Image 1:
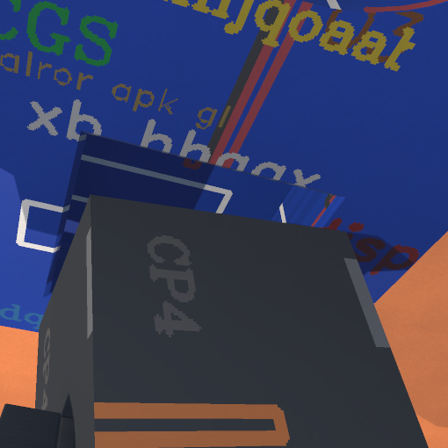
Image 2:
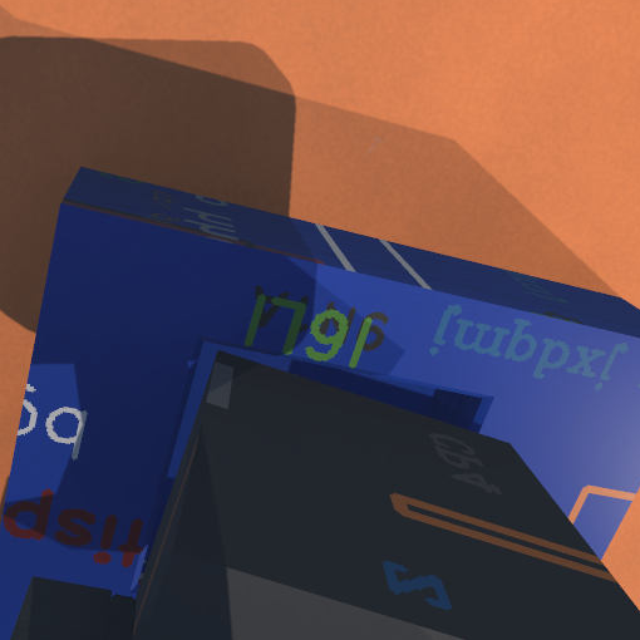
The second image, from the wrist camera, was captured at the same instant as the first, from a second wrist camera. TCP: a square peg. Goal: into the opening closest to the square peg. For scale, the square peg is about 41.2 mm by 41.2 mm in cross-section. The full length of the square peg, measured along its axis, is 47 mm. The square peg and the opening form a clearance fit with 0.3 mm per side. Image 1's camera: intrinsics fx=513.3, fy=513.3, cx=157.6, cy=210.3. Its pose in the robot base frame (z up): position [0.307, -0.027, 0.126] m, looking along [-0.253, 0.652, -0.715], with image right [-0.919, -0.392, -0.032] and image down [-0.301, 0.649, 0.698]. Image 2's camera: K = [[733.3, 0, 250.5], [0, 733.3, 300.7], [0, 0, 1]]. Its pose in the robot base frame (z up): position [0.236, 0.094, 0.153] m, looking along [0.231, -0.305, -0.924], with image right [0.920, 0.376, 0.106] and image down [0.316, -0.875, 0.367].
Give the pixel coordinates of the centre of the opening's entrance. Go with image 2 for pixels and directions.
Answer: [306, 497]
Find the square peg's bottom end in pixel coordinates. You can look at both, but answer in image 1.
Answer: [178, 284]
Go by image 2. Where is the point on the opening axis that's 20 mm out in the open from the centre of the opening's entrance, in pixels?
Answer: [335, 597]
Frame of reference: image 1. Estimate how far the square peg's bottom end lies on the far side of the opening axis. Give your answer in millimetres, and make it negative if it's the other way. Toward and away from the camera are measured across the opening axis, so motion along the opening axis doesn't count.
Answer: -0.1
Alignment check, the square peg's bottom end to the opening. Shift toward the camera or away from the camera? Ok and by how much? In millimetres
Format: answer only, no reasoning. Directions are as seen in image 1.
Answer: Away, 0.1 mm
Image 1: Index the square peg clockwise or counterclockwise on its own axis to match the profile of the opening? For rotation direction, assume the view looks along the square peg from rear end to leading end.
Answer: Counterclockwise
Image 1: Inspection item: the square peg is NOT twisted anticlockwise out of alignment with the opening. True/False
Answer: True
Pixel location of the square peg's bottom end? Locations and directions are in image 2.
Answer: [314, 529]
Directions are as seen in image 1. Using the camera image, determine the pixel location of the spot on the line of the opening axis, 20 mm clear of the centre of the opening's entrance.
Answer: [176, 350]
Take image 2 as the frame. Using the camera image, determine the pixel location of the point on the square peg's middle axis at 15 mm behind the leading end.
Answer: [322, 596]
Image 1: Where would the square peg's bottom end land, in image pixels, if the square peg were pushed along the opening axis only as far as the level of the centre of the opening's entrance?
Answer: [178, 253]
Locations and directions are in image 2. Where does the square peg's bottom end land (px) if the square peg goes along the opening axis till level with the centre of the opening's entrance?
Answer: [305, 498]
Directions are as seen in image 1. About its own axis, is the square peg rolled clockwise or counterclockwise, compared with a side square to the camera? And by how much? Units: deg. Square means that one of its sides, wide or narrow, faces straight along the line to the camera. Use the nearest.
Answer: Clockwise, 25°
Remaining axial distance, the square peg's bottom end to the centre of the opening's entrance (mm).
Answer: 7.1 mm
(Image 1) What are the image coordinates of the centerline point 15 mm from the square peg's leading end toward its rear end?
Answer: [189, 368]
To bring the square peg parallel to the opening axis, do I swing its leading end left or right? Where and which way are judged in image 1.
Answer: Right
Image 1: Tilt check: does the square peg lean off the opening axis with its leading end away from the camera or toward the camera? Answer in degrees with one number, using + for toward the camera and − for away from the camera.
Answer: 9
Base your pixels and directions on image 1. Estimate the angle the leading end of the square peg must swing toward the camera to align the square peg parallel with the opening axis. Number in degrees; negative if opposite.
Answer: -9
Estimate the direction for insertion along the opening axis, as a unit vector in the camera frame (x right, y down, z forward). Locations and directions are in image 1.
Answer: [0.03, -0.70, 0.72]
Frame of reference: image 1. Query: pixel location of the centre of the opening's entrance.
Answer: [176, 253]
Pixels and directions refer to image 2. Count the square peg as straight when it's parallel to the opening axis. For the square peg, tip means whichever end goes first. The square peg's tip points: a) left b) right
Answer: b
